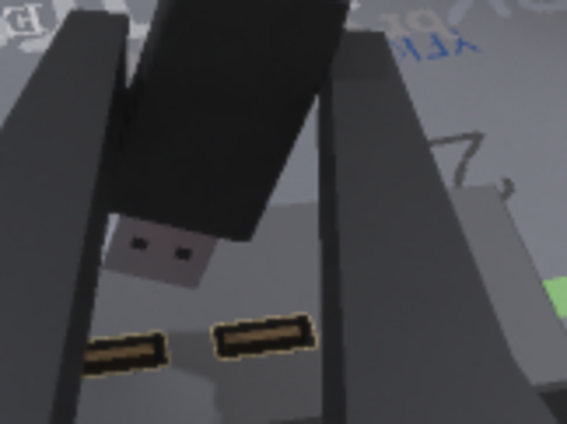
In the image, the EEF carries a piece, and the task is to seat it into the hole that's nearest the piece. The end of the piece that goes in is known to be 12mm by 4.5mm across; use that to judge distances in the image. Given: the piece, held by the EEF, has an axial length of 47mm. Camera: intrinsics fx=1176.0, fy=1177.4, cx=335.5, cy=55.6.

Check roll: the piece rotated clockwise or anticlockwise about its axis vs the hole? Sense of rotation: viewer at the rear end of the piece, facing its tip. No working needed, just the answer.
Clockwise
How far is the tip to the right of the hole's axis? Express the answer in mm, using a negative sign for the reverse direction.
4.2
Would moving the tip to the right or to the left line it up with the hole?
Left
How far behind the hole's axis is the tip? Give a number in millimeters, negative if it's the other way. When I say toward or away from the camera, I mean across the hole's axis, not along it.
5.0
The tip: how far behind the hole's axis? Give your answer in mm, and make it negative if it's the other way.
5.0
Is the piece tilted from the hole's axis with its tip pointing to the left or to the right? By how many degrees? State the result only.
Left, 14°
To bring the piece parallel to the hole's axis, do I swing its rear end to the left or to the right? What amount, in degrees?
Left, 14°
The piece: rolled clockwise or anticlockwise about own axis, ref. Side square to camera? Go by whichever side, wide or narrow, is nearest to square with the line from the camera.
Anticlockwise
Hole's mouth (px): (114,355)
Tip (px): (150,267)
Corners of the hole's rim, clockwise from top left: (60,345), (163,332), (168,365), (63,379)
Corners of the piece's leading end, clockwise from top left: (103,242), (199,264), (197,291), (99,270)
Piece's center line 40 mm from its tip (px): (252,7)
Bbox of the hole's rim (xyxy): [60, 332, 168, 379]
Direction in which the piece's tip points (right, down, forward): [-0.35, 0.76, 0.54]
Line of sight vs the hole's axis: 37°
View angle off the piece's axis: 44°
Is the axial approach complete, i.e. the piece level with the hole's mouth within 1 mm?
No
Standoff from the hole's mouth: 10.4 mm
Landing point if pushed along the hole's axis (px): (149,322)
